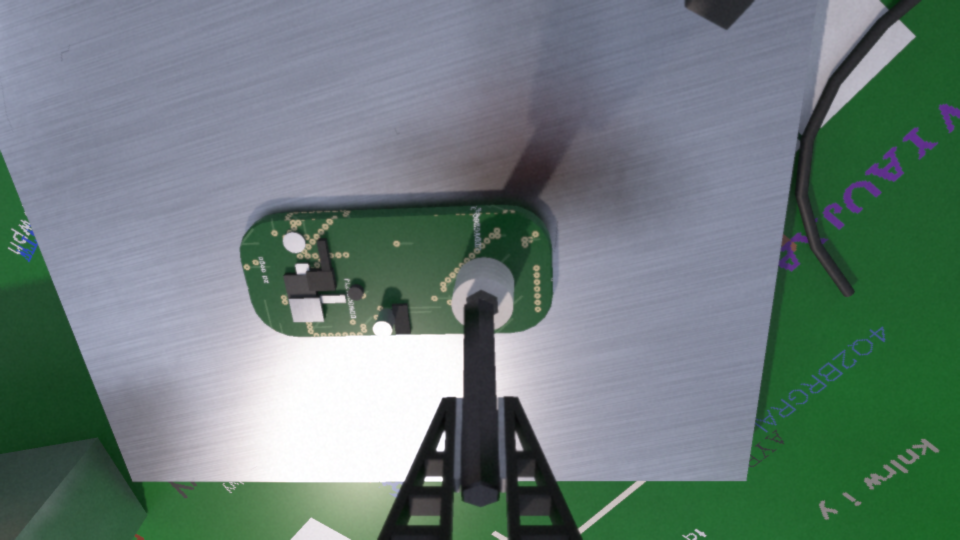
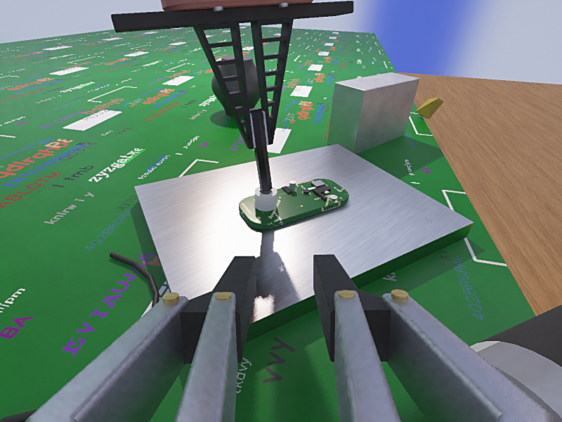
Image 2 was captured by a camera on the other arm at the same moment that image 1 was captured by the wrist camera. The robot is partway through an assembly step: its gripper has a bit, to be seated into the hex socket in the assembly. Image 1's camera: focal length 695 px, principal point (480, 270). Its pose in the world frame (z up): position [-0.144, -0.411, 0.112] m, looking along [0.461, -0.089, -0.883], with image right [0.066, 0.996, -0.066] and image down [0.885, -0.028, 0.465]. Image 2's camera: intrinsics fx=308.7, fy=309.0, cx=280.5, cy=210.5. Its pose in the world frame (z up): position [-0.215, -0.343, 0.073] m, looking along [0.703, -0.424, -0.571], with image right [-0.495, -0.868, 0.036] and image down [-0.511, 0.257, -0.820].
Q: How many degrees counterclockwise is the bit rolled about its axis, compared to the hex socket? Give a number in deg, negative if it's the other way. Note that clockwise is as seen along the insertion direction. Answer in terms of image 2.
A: -4

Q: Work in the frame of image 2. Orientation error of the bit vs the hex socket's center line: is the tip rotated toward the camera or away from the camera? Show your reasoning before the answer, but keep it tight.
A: If it were straight, the bit would be seen about 59° from end-on
It's seen about 67° from end-on
Its back end leans 67 - 59 = 8° away from the camera, so its tip points toward the camera
Answer: Toward

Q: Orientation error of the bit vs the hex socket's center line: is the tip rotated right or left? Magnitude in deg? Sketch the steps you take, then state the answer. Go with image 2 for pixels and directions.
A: Tip at (266, 189)
50 mm back along its center line: (255, 113)
If it were straight, that would be at (267, 115)
The difference has a component of 11.9 px left
At about 1.69 px/mm, that's 11.9 / 1.69 = 7.0 mm
Its back end leans asin(7.0 / 50) = 8° that way, so its tip points right
Answer: Right, 8°

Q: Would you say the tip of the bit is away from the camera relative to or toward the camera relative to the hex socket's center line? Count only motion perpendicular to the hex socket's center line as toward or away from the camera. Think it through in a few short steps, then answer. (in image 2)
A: Image 2: tip at (266, 189), hex socket at (265, 191)
Image 1: tip at (478, 309), hex socket at (482, 305)
Let g be the gap along the axis, d the offset away from image 2's camera, and s the offset to the right in image 2
s ≈ 0.4 mm
In image 2 it looks 1.2 mm out along the axis: 0.85 g + 0.52 d = 1.2
In image 1 it looks 1.2 mm out along the axis: 0.51 g + 0.82 d - 0.26 s = 1.2
Solving: g = 0.7 mm, d = 1.1 mm
Answer: Away

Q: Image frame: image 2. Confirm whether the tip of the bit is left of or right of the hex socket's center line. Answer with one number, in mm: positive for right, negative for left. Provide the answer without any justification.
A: 0.4
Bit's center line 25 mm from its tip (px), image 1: (479, 385)
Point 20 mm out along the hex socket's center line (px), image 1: (476, 351)
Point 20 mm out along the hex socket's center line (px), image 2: (266, 164)
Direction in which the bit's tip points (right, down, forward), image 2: [0.11, 0.89, 0.45]
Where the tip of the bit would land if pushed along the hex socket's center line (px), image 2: (266, 190)
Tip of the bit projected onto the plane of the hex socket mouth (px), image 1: (478, 307)
